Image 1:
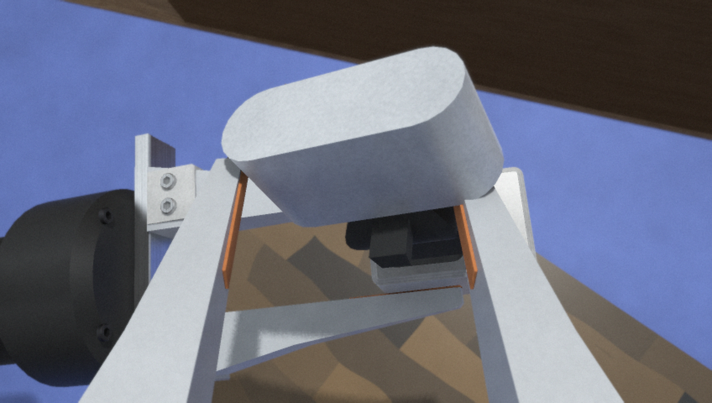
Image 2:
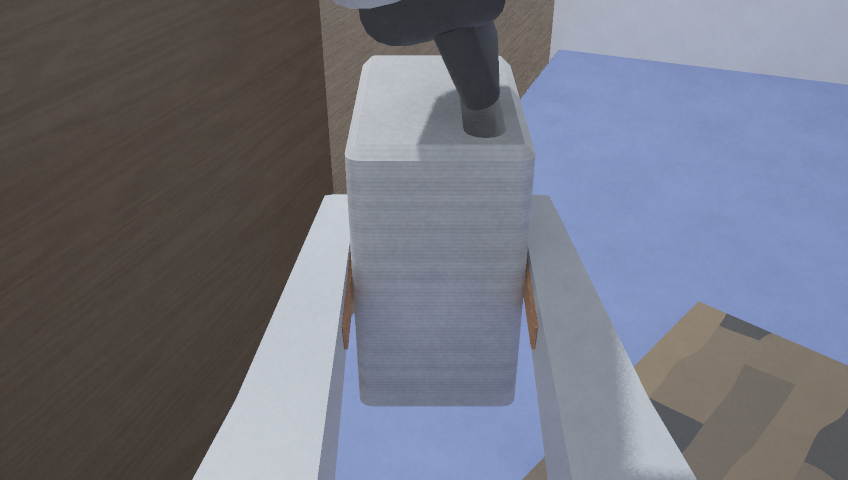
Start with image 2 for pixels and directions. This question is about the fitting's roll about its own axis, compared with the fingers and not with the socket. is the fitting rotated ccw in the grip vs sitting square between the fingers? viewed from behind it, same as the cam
no
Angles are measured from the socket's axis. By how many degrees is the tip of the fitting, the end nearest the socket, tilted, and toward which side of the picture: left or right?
20.2° to the right
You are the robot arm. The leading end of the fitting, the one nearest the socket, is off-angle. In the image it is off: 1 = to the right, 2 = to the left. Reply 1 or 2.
1
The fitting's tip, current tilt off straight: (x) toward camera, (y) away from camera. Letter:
y
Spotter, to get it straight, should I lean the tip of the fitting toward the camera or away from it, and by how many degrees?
Toward the camera, 19.0°
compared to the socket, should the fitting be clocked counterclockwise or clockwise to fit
counterclockwise
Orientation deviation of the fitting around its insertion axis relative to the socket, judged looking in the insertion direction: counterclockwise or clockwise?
clockwise
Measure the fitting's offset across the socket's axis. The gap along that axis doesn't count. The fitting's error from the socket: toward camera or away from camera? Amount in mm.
Away from camera, 3 mm.
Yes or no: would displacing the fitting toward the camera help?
Yes
